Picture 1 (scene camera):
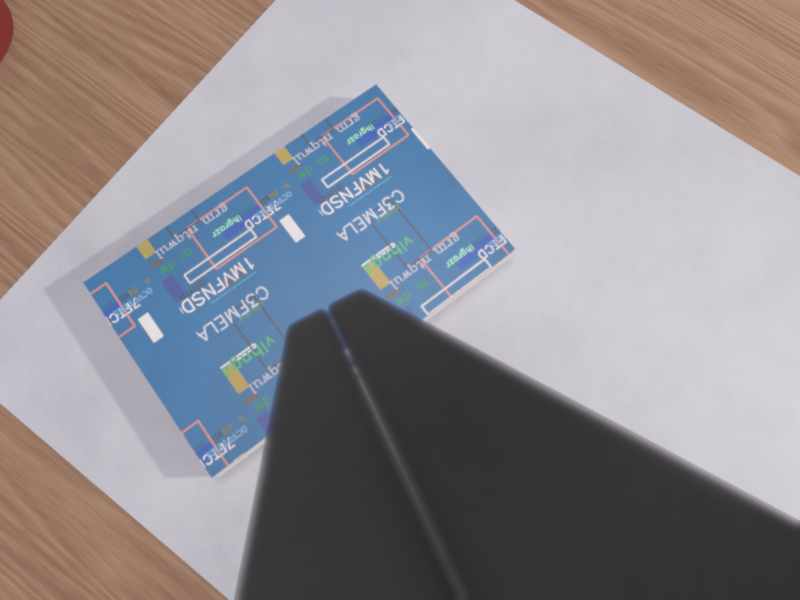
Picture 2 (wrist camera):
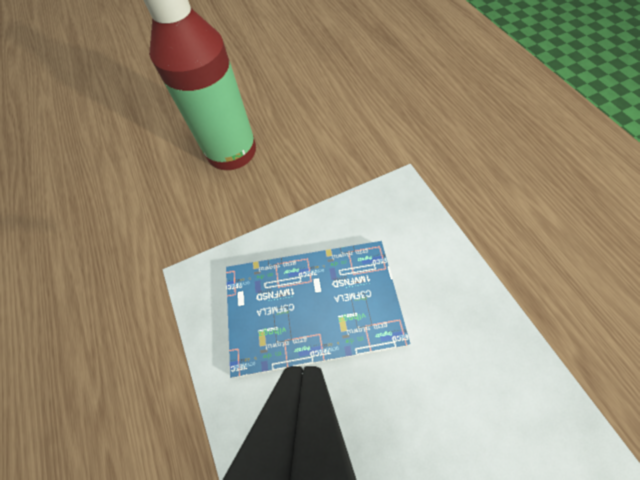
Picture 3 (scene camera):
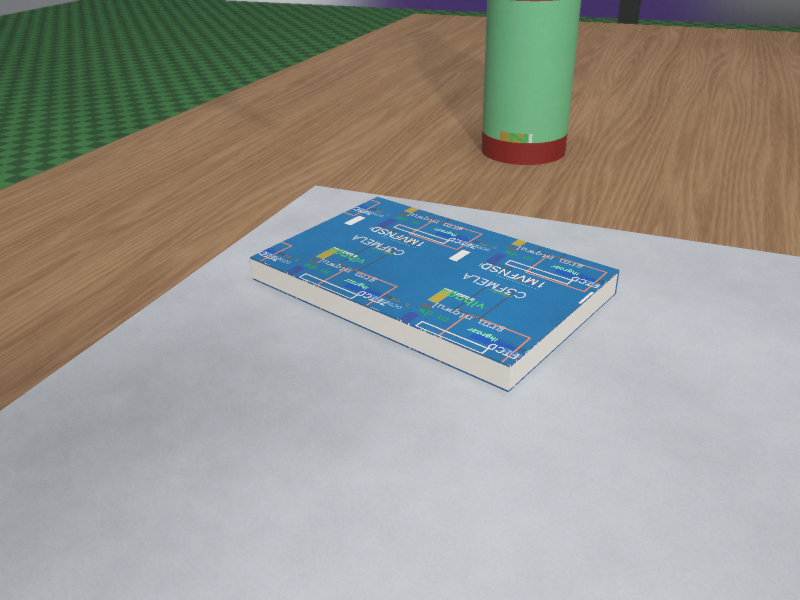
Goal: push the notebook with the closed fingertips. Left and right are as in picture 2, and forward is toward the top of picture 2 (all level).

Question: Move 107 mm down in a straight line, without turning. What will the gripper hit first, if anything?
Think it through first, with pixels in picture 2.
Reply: Path of the gripper's tip: (303, 370) to (315, 374)
Height above the table: 147 mm to 39 mm
Nothing is in the way.
Answer: Nothing
